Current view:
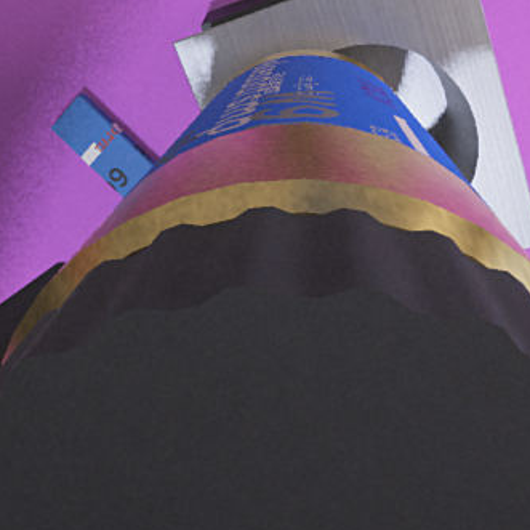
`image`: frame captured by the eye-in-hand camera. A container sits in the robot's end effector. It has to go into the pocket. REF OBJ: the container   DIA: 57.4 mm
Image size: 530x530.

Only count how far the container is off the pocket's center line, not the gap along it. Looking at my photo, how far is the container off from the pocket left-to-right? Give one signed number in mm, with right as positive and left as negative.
-16.7 mm
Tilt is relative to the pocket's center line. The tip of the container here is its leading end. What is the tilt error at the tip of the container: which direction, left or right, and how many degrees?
Left, 2.2°
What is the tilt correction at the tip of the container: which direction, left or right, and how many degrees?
Right, 2.2°
